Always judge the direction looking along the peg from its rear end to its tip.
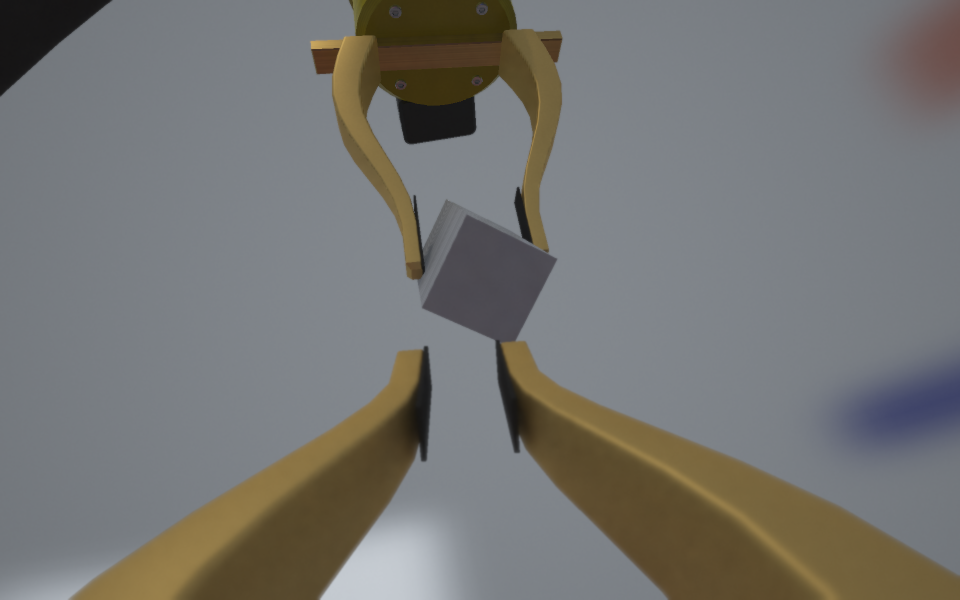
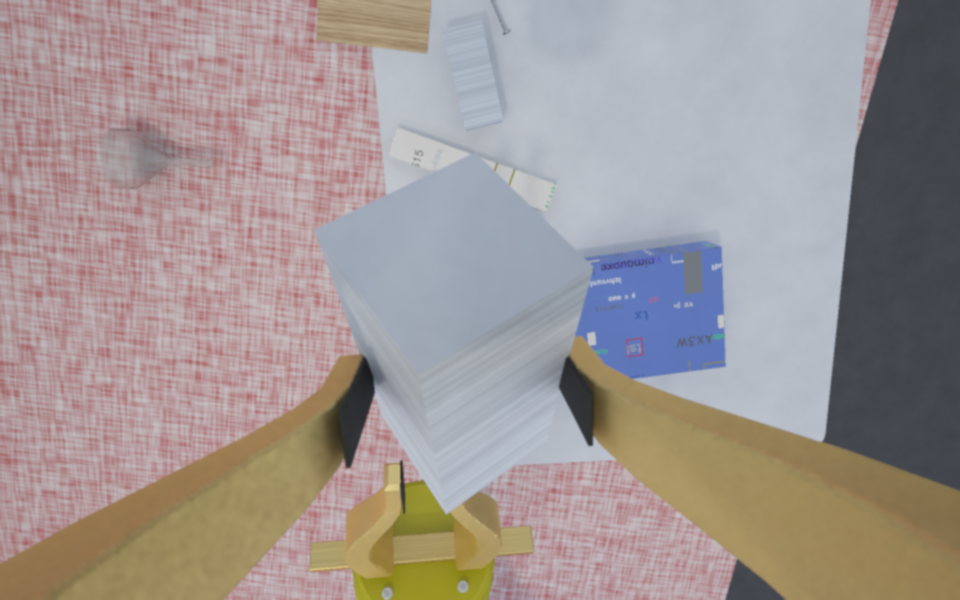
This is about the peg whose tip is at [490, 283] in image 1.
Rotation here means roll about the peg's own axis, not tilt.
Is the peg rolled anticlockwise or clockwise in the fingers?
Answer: anticlockwise
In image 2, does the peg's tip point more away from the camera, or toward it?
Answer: away
